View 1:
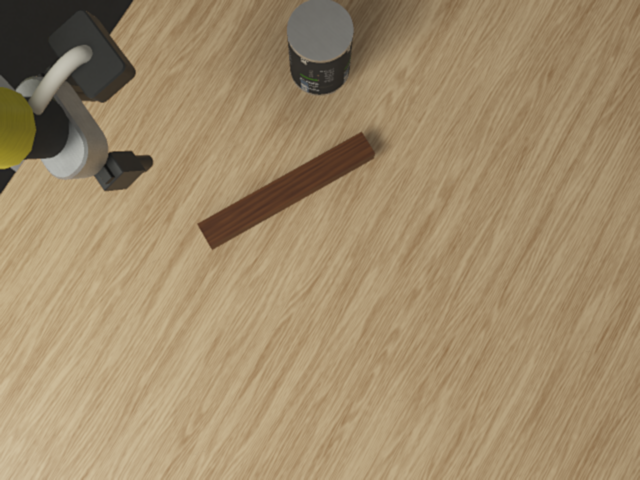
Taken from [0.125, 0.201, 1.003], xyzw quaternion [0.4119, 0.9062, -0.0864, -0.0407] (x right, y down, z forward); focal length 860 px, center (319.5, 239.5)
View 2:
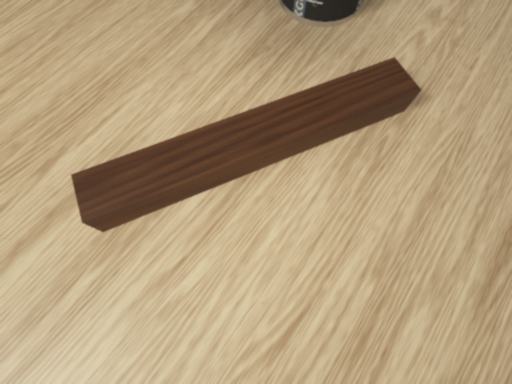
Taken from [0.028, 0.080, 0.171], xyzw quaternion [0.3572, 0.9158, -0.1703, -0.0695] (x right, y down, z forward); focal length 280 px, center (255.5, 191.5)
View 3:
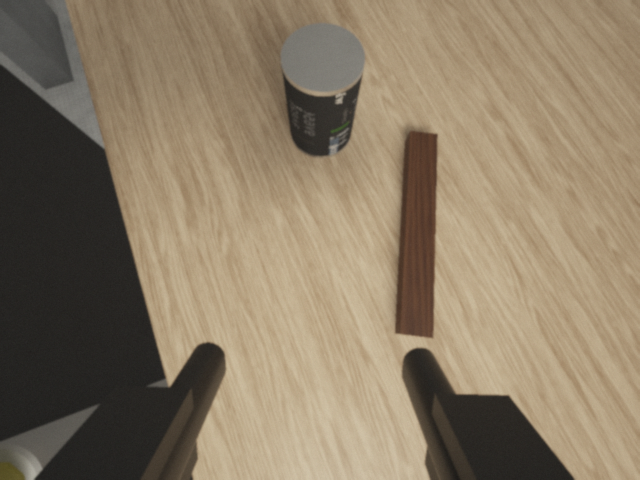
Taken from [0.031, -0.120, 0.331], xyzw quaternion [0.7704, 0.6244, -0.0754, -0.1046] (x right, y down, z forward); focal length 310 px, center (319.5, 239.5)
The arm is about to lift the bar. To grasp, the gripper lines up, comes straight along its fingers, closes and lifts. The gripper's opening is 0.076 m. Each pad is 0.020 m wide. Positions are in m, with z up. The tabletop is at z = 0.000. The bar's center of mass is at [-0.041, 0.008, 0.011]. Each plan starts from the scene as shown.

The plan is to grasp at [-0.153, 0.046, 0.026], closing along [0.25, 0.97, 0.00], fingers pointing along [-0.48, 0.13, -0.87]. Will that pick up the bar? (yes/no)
no

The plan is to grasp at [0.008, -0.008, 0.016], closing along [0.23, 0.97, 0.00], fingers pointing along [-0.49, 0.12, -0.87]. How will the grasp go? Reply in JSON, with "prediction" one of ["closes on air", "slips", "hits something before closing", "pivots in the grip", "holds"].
{"prediction": "holds"}

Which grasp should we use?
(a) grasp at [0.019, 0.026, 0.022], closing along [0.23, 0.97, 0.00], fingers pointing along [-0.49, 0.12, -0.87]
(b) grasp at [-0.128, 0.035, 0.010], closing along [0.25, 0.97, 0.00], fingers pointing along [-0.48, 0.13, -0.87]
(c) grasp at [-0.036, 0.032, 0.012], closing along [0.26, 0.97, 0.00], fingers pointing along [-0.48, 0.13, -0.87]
(b)

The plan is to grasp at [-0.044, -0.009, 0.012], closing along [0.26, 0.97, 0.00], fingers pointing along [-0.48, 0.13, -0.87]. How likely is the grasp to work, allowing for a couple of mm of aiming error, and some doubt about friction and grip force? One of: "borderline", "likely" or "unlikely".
likely

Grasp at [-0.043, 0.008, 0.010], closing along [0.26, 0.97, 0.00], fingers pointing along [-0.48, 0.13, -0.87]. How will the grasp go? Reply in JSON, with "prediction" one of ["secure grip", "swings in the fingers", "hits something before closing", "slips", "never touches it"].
{"prediction": "secure grip"}

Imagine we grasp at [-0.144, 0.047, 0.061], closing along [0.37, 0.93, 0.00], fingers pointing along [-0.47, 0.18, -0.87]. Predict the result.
The fingers miss it, and close on air.

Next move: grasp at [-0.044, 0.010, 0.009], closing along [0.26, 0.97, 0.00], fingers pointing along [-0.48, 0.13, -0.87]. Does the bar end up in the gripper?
Yes.

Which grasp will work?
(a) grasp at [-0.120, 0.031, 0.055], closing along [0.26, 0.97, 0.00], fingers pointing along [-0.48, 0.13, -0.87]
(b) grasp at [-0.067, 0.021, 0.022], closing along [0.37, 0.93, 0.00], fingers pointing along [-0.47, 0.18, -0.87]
(b)
